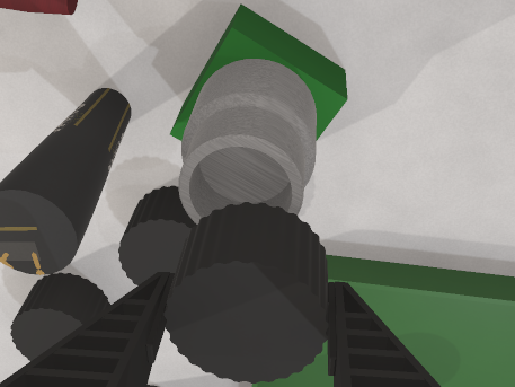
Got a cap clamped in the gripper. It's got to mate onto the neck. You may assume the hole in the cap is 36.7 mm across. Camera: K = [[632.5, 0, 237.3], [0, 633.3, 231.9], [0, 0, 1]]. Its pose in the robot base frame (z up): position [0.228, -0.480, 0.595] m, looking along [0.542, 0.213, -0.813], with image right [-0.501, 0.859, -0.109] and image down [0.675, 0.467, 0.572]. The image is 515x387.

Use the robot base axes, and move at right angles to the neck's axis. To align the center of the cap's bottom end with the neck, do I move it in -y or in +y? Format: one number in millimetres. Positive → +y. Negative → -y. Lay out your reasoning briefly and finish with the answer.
Move right ≈ -7.1 mm, along [-0.39, 0.92, 0.00]
Move away from the camera ≈ -16.1 mm, along [0.92, 0.39, 0.00]
y: -7.1 × 0.92 + -16.1 × 0.39 = -12.8 mm
Answer: -12.8
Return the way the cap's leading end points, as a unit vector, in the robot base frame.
[0.01, 0.00, -1.00]
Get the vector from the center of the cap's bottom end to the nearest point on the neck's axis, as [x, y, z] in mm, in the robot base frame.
[-12.1, -12.7, 0.0]
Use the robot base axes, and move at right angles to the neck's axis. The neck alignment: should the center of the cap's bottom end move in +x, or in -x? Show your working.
Move right ≈ -7.1 mm, along [-0.39, 0.92, 0.00]
Move away from the camera ≈ -16.1 mm, along [0.92, 0.39, 0.00]
x: -7.1 × -0.39 + -16.1 × 0.92 = -12.0 mm
Answer: -x
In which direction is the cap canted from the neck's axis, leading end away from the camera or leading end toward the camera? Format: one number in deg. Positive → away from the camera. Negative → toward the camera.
0
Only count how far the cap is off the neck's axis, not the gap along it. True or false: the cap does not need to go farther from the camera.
True
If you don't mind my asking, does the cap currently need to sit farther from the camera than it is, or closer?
closer
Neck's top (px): [240, 193]
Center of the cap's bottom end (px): [254, 263]
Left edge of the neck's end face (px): [180, 182]
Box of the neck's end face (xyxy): [180, 138, 300, 242]
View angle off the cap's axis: 38°
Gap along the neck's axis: 9.5 mm
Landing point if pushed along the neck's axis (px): [256, 243]
